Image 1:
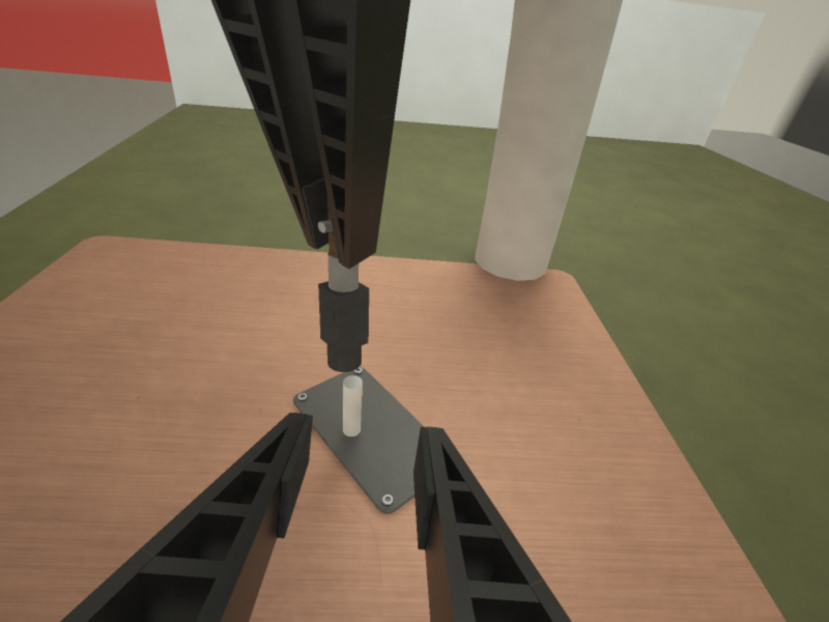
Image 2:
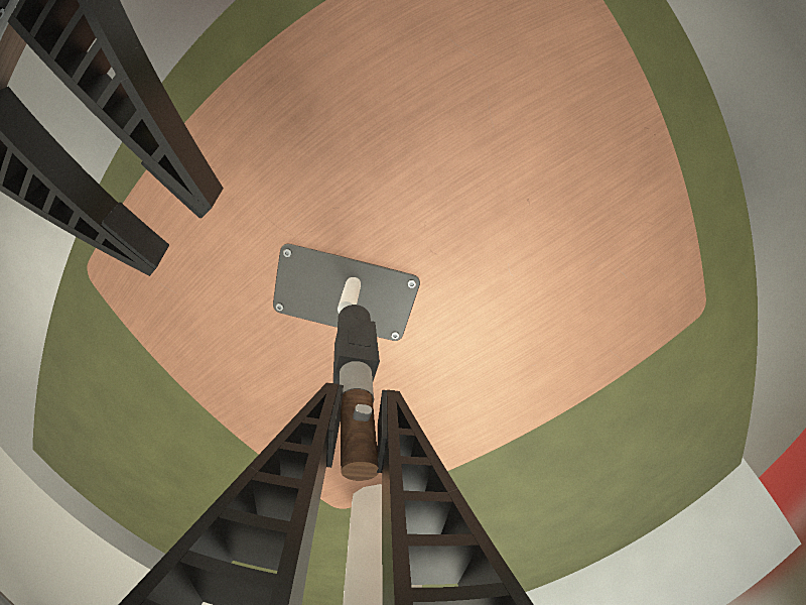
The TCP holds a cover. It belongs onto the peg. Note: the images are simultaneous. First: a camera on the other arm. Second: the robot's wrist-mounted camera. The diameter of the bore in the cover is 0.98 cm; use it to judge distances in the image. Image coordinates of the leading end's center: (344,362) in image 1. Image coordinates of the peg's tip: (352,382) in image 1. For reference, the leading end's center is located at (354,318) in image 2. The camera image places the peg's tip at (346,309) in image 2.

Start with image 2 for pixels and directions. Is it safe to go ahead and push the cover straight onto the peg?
No. Swing the cover's tail end 7.3 deg to the left and 3.7 deg toward the viewer, pivoting on its leading end. Move the cover 0.0050 m to the left and 0.0015 m away from the viewer. Then slide it straight on.
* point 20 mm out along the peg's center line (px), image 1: (353,351)
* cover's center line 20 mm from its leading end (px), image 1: (344,327)
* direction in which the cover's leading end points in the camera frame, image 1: [-0.06, 0.89, 0.46]
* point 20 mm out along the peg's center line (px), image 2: (341,328)
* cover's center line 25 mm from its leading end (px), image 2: (354,348)
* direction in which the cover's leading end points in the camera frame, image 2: [-0.12, -0.52, 0.85]
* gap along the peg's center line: 0.0100 m
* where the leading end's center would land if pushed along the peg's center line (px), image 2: (356,309)
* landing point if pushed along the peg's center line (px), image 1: (344,377)
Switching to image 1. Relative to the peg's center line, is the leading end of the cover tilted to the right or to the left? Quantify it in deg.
1.0 deg right
